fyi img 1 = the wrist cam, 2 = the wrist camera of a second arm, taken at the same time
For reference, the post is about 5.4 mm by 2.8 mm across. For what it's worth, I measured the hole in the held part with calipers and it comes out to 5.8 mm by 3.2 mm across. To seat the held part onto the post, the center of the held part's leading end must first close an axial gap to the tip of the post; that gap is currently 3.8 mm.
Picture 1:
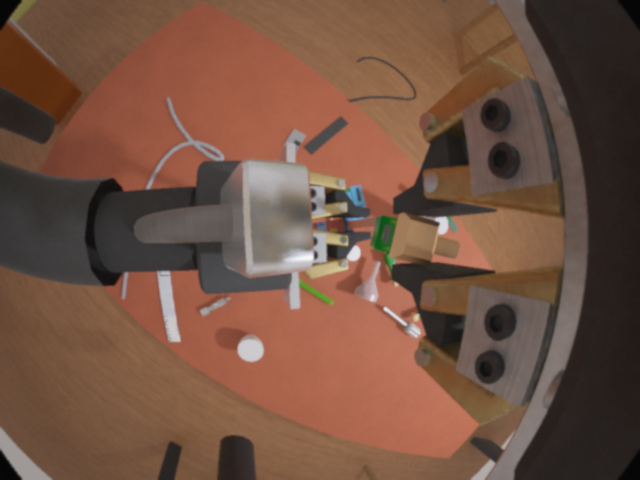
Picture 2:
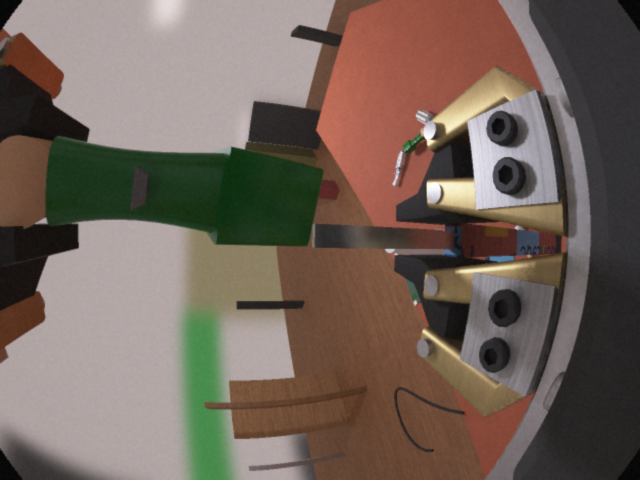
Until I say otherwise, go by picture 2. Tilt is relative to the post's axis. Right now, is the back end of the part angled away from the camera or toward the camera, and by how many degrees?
Toward the camera, 26 degrees
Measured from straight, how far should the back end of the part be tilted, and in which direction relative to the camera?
26°, away from the camera
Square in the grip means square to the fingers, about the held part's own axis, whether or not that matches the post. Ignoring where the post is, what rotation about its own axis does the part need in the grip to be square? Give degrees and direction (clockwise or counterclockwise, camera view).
12° counterclockwise
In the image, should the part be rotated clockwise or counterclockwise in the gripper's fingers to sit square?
counterclockwise
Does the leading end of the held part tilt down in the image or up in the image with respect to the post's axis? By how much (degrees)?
3 deg down
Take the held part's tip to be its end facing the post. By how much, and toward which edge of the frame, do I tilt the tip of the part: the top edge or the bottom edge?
3° toward the top edge
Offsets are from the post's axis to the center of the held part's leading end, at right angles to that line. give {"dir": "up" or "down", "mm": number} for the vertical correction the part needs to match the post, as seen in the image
{"dir": "down", "mm": 7}
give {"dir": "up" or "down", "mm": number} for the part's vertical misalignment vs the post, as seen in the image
{"dir": "up", "mm": 7}
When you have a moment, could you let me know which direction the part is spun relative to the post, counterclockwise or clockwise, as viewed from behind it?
Clockwise
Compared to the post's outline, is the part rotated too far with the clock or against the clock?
with
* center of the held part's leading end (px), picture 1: (385, 234)
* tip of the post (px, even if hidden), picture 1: (383, 221)
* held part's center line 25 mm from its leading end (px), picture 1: (394, 236)
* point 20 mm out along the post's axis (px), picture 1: (406, 219)
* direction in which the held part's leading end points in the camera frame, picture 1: [0.12, -0.05, 0.99]
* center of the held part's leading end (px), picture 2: (298, 203)
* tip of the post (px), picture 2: (313, 235)
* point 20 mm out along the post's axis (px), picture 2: (225, 233)
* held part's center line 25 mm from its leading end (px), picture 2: (182, 188)
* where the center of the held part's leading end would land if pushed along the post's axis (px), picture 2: (315, 204)
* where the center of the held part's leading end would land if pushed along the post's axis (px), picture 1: (381, 234)
